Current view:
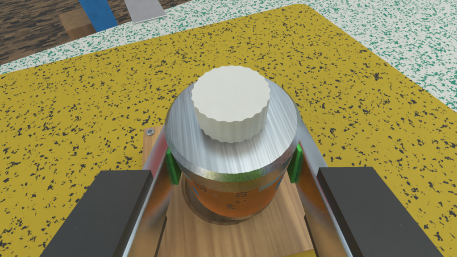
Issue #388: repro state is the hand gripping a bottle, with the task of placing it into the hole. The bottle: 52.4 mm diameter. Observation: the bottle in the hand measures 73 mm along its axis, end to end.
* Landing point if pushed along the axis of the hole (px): (234, 180)
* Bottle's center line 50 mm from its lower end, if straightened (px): (234, 130)
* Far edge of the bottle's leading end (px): (232, 142)
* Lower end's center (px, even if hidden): (234, 175)
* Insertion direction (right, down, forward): [0.03, 0.58, 0.82]
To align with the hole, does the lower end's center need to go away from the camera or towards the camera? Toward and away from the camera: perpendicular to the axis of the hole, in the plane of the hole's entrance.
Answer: Away
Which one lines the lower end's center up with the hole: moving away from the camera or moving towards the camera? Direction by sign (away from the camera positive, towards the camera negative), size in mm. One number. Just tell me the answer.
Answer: 2.8
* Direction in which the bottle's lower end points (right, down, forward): [0.05, 0.57, 0.82]
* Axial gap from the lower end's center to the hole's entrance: 8.5 mm
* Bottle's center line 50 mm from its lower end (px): (232, 130)
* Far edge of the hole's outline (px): (223, 142)
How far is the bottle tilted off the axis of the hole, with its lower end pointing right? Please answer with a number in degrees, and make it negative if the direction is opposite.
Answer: 0.9
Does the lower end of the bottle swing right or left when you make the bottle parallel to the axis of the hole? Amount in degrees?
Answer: Left, 0.9 deg
